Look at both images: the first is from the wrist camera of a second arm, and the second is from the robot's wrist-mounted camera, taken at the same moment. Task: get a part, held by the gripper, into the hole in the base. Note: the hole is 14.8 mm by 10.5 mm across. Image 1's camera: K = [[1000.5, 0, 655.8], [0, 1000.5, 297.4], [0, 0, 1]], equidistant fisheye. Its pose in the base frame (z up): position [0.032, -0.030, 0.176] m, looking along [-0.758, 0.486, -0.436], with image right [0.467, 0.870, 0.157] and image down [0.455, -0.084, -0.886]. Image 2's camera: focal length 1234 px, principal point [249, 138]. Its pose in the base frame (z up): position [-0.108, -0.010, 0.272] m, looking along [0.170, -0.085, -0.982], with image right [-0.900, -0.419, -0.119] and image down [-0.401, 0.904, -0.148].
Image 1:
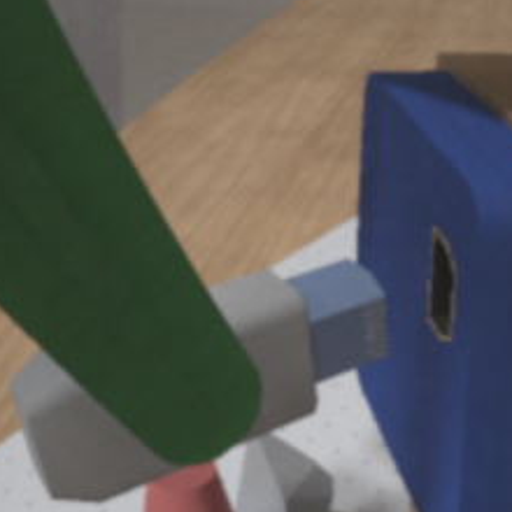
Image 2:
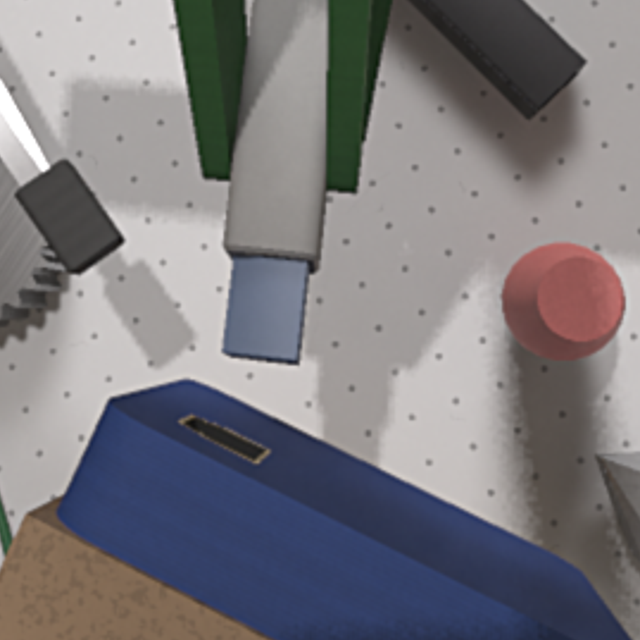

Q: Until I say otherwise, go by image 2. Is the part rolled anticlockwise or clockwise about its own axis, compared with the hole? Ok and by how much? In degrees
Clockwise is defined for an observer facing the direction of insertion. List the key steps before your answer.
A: Across its tip, its midline runs from [224, 355] to [298, 363]
Matched to the hole, that would run from [224, 355] to [297, 363]
So it's rolled about 1° anticlockwise
Answer: 1 degree anticlockwise
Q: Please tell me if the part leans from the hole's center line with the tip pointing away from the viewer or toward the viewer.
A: toward
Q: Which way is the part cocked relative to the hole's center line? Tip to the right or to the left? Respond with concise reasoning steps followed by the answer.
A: Tip at [261, 359]
30 mm back along its center line: [286, 140]
If it were straight, that would be at [354, 154]
The difference has a component of 68.6 px to the left
At about 7.33 px/mm, that's 68.6 / 7.33 = 9.4 mm
Its back end leans asin(9.4 / 30) = 18° that way, so its tip points to the right
Answer: right
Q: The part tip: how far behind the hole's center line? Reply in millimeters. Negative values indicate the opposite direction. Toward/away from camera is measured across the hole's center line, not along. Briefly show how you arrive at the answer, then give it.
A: Image 2: tip at [261, 359], hole at [224, 437]
Image 1: tip at [370, 312], hole at [441, 289]
Let g be the gap along the axis, d the offset away from image 2's camera, and s the offset to the right in image 2
s ≈ 0.2 mm
In image 2 it looks 11.1 mm out along the axis: 0.99 g + 0.14 d = 11.1
In image 1 it looks 2.4 mm across the axis (down is positive): 0.92 d - 0.39 s = 2.4
Solving: g = 10.8 mm, d = 2.7 mm
Answer: +2.7
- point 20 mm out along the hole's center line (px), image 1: [309, 301]
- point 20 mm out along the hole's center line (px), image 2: [288, 296]
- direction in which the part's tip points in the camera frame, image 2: [-0.12, 0.97, -0.21]
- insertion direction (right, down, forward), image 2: [-0.42, 0.90, -0.08]
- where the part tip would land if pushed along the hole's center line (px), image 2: [226, 435]
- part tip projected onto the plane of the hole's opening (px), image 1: [440, 305]
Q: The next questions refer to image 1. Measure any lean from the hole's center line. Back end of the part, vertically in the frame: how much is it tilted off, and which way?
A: 13°, down
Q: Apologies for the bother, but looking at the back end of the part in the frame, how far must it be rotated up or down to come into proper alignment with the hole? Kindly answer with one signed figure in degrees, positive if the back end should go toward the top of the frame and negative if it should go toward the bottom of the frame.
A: +13°
